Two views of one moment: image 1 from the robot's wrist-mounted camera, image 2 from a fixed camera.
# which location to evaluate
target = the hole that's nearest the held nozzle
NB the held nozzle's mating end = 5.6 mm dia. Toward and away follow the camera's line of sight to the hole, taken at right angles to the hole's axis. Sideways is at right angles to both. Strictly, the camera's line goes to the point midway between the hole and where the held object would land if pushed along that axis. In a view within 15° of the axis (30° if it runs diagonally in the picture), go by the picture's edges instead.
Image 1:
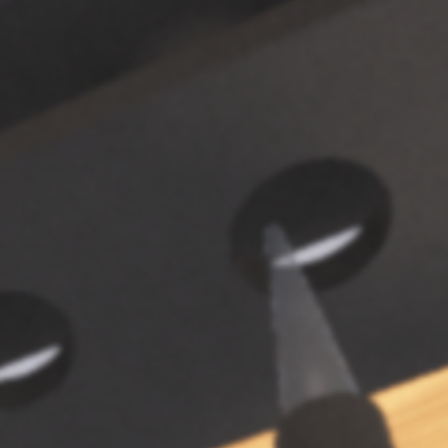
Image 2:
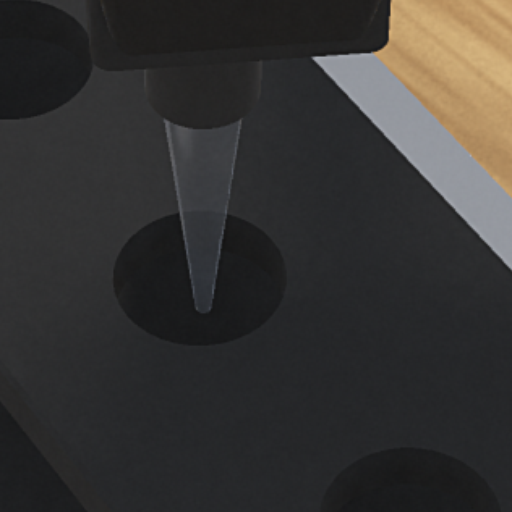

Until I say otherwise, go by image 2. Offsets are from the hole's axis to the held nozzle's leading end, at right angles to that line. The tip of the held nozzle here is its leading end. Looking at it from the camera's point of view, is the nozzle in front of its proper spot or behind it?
front
